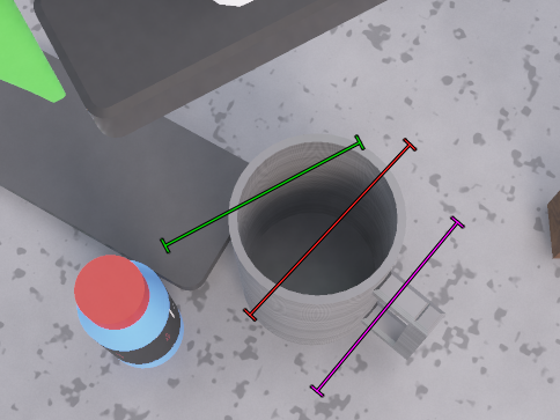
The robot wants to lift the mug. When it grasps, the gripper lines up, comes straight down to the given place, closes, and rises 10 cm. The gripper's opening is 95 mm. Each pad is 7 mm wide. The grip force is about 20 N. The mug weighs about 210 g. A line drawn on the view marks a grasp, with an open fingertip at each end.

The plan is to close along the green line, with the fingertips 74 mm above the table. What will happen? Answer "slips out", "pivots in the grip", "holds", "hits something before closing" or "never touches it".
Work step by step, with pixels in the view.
Open fingertips: [165, 245] and [359, 142]
Way in: clear.
The fingers overlap it by 28 mm from their tips.
They meet a corner or a slope.
That's too steep for friction to hold.
Answer: slips out
